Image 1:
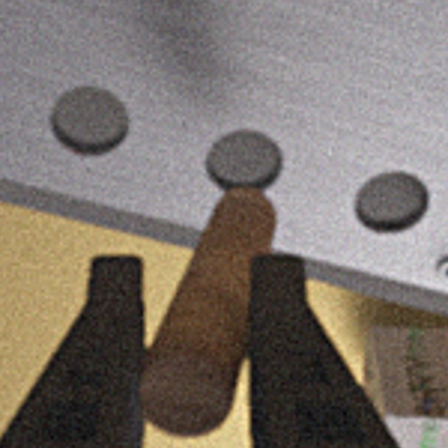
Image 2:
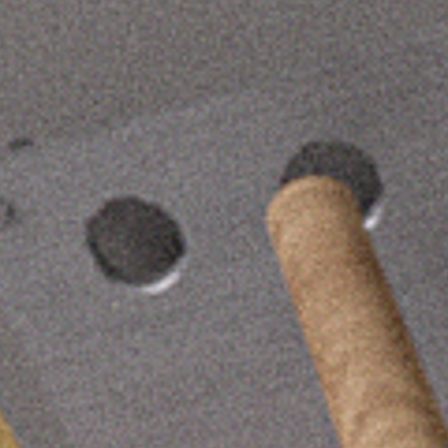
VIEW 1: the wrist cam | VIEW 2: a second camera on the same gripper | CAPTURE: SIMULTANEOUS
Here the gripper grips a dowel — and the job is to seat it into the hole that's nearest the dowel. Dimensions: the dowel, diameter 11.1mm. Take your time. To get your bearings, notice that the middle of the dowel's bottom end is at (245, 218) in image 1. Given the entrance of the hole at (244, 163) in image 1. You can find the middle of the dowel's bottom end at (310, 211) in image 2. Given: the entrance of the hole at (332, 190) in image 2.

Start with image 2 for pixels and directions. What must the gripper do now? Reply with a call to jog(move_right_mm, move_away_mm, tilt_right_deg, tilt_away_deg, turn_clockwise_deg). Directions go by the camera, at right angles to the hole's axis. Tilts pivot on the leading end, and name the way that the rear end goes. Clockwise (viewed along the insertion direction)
jog(2.1, 2.2, -19, -9, 0)
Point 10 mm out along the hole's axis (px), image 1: (246, 195)
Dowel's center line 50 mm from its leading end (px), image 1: (212, 313)
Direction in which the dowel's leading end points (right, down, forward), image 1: [0.12, -0.34, 0.93]
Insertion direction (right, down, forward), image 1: [0.00, -0.64, 0.77]
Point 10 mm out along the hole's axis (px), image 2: (326, 223)
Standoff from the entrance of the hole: 12.3 mm
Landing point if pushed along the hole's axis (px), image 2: (319, 170)
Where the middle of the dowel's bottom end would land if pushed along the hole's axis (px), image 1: (243, 179)
